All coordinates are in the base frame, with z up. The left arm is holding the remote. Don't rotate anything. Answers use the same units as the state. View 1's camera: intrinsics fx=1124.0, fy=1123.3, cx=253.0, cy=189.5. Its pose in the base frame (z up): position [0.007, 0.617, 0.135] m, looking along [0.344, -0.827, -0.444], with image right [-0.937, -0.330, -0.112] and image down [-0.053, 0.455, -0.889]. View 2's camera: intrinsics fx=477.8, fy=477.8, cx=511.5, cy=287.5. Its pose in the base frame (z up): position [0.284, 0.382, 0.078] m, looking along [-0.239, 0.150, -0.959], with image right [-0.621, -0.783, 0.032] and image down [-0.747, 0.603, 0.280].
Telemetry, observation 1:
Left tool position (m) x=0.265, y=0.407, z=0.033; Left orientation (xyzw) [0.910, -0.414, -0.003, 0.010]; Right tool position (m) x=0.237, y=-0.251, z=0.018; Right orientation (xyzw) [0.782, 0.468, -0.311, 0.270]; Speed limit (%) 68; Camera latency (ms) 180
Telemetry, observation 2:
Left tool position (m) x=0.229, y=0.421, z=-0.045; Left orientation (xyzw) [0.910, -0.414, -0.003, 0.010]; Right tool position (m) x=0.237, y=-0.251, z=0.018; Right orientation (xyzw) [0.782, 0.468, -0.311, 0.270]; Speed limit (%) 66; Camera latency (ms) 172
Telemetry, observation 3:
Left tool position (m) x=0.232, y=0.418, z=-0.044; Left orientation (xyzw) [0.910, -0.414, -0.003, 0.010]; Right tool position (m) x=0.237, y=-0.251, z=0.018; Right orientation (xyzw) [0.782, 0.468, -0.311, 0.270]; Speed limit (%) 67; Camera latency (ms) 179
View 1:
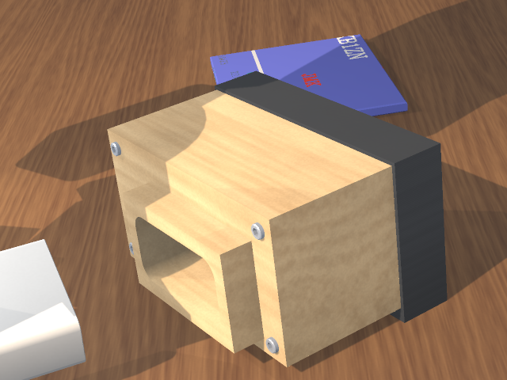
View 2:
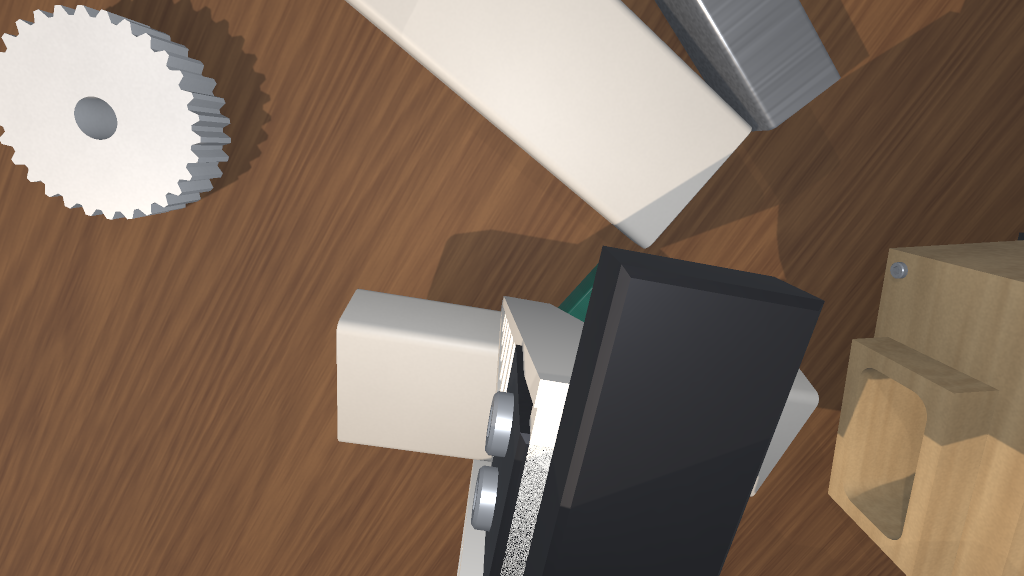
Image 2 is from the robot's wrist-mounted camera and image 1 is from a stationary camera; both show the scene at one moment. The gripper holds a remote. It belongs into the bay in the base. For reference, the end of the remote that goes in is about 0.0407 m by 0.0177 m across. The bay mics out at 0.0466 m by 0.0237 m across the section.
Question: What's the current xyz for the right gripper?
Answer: x=0.237, y=-0.251, z=0.018

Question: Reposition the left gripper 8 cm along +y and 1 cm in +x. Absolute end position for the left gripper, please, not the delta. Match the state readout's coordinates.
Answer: x=0.242, y=0.498, z=-0.044

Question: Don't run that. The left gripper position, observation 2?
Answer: x=0.229, y=0.421, z=-0.045

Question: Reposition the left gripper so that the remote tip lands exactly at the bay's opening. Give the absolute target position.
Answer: x=0.204, y=0.397, z=-0.044
